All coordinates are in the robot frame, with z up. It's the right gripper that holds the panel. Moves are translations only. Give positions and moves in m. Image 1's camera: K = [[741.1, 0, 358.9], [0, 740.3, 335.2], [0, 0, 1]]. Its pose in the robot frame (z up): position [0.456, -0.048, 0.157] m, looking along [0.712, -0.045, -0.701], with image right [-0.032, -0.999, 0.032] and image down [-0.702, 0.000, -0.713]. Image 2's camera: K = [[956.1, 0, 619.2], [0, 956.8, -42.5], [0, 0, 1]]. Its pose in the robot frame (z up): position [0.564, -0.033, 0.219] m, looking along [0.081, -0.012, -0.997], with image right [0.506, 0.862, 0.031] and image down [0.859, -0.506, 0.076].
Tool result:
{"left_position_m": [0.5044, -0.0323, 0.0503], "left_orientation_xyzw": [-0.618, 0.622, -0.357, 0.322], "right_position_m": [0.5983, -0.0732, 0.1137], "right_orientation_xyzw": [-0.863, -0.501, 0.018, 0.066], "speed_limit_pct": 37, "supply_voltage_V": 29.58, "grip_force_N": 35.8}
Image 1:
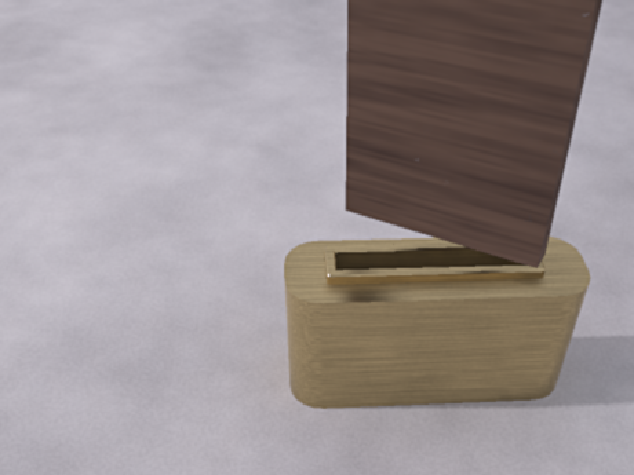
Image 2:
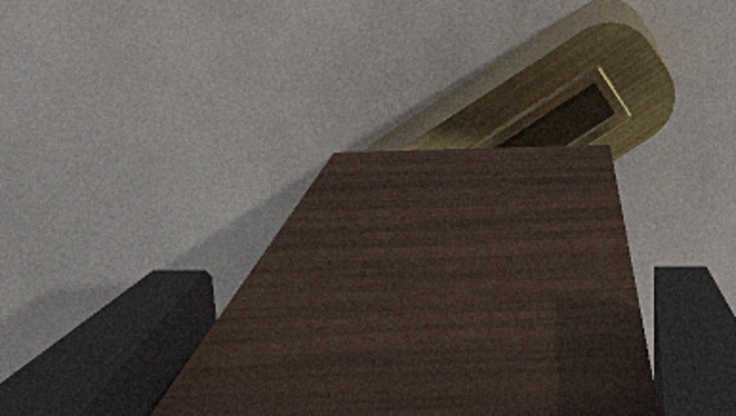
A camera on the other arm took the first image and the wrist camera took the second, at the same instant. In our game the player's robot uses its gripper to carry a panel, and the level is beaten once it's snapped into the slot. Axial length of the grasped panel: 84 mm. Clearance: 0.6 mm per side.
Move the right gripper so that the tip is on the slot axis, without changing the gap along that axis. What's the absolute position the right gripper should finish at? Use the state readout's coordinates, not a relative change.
[0.6036, -0.0733, 0.1137]
